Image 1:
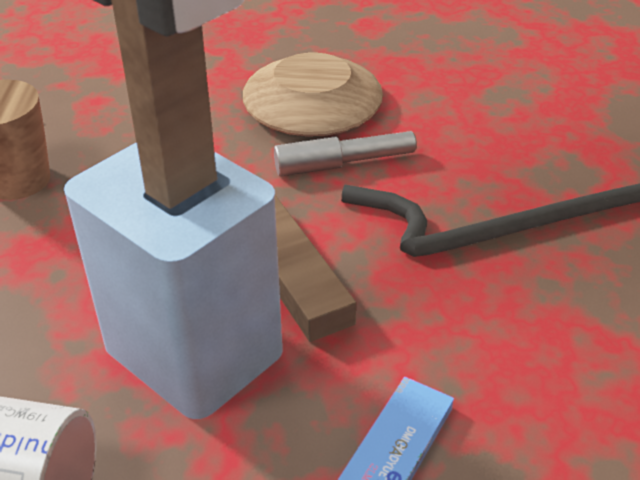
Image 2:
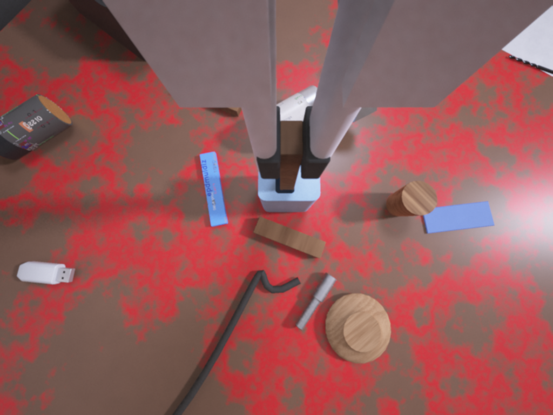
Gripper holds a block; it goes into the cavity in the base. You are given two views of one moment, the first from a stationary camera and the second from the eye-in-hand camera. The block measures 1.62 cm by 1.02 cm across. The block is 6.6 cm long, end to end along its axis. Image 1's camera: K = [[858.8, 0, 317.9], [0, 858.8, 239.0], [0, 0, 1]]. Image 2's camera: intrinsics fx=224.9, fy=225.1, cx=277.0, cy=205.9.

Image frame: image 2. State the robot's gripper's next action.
Move the block 1.4 mm left. Then push it straight in.
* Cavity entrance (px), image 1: (187, 188)
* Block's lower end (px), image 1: (181, 186)
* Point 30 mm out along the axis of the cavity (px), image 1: (173, 86)
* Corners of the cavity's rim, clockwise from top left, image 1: (138, 195), (198, 159), (234, 181), (175, 219)
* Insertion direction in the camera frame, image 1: [0.01, 0.75, 0.66]
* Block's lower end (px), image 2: (286, 179)
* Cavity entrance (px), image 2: (284, 179)
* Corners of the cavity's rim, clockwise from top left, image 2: (275, 166), (294, 166), (294, 193), (275, 193)
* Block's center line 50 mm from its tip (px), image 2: (290, 151)
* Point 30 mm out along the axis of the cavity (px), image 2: (286, 166)
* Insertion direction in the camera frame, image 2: [0.00, 0.16, 0.99]
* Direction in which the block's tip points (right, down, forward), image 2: [0.01, 0.16, 0.99]
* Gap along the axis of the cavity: 0.2 mm
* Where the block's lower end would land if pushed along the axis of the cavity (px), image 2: (286, 179)
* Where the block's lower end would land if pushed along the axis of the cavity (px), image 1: (181, 186)
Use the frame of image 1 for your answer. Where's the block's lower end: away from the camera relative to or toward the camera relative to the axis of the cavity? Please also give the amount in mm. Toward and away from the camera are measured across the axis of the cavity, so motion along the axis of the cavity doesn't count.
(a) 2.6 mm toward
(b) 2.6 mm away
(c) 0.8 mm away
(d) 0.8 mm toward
c
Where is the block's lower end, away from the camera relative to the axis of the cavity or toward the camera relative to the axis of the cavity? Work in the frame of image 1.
Away
